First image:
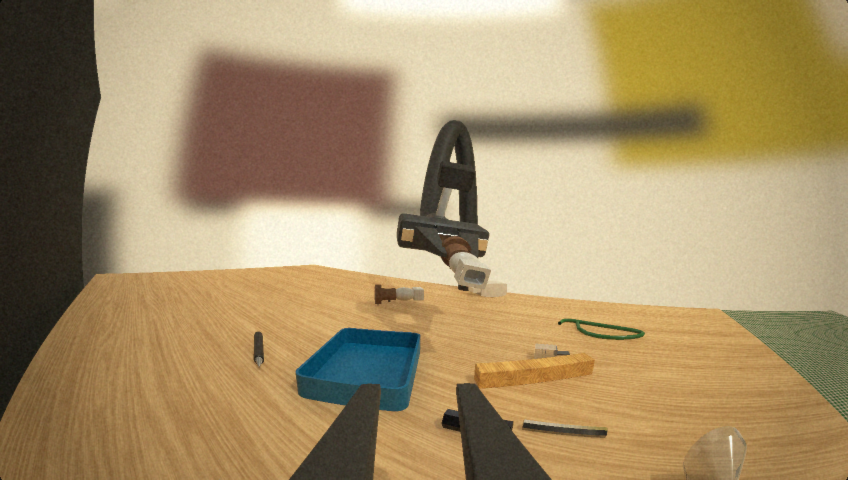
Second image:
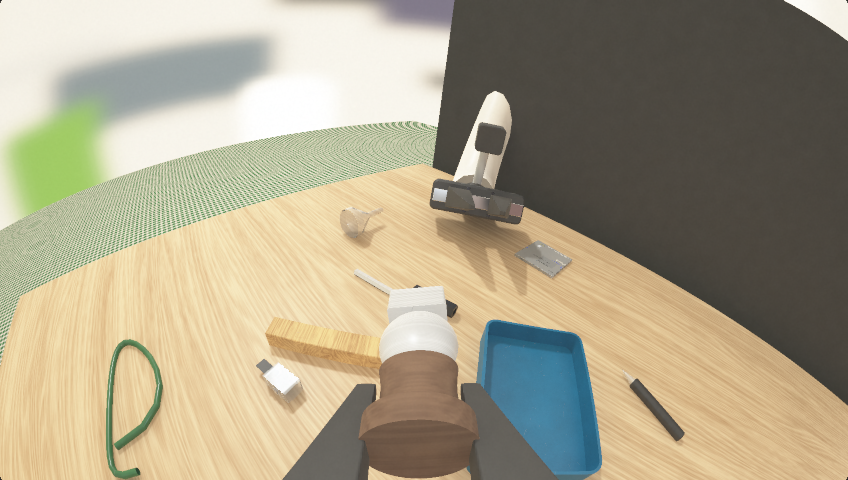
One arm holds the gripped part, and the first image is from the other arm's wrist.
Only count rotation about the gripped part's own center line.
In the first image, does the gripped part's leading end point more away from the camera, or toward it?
toward

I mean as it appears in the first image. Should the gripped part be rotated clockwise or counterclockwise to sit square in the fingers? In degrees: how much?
counterclockwise, 5°
